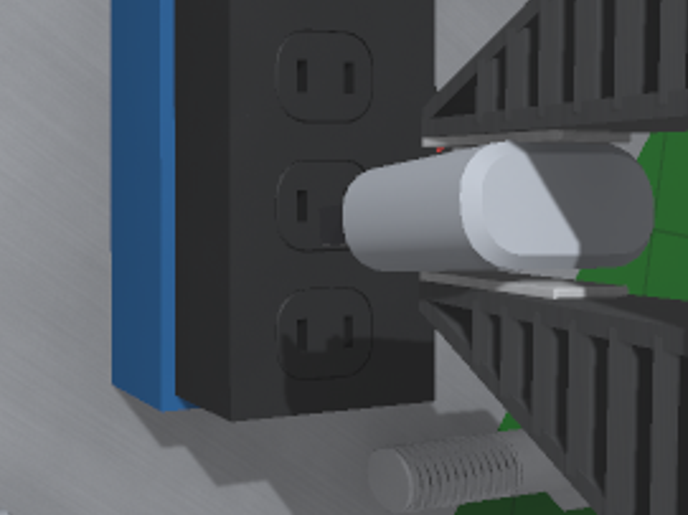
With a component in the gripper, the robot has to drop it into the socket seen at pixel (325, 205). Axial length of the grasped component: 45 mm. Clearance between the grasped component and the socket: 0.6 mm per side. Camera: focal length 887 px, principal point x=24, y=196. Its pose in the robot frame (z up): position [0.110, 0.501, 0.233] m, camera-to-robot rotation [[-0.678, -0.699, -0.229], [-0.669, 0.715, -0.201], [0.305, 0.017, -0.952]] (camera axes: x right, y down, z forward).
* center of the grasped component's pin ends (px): x=357, y=226
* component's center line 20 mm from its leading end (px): x=433, y=218
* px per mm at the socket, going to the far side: 3.6
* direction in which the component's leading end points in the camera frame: [-0.19, 0.09, 0.98]
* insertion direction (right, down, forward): [-0.30, -0.02, 0.95]
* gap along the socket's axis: 49.8 mm
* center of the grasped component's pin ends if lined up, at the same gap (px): x=500, y=213
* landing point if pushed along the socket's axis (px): x=208, y=215
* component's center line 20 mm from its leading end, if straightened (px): x=447, y=233
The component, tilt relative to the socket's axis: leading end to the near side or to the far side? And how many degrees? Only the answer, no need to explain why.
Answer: far side, 7°
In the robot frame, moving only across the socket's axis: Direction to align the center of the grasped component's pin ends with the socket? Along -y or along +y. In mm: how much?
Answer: -y, 22.8 mm
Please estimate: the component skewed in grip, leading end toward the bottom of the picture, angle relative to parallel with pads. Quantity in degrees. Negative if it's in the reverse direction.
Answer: +6
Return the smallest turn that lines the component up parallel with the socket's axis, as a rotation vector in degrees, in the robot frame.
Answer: [0, -9, 0]
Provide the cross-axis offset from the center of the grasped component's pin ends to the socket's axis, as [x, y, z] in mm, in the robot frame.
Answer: [-20.4, -22.8, 0.0]
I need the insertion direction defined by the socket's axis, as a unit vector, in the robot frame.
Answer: [0.00, 0.00, -1.00]
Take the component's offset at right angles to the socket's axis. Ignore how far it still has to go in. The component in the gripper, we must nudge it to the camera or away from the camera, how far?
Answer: Away from the camera, 30.4 mm.
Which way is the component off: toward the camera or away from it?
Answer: Toward the camera, 30.4 mm.
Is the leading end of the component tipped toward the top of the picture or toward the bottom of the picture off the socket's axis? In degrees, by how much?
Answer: down, 6°
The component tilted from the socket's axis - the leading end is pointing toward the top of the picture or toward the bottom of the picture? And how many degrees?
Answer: down, 6°
